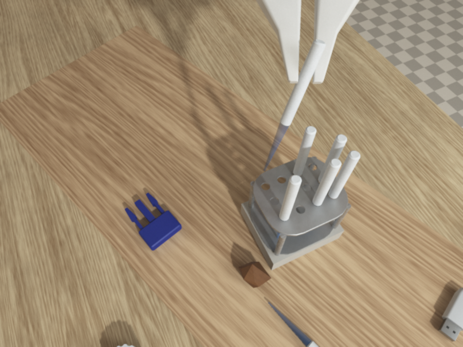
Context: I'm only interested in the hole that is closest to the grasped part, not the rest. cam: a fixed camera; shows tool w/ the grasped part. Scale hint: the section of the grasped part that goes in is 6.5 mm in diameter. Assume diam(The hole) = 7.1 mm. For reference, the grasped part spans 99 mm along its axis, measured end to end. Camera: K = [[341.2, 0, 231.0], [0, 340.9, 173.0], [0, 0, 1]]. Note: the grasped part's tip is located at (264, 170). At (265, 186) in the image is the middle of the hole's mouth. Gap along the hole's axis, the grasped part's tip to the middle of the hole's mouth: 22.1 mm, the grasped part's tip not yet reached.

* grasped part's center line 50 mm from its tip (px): (288, 114)
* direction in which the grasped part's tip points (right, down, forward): [-0.25, 0.72, 0.65]
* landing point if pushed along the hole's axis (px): (262, 185)

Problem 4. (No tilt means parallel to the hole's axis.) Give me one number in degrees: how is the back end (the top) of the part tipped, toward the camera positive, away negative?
-19°

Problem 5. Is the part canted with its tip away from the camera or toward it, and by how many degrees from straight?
Tip toward the camera, 19°

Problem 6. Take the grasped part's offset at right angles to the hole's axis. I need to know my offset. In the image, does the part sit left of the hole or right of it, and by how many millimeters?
Left of it, 3.0 mm

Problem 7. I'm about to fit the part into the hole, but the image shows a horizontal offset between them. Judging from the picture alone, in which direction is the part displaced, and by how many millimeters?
Left, 3.0 mm.

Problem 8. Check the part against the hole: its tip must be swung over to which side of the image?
Right
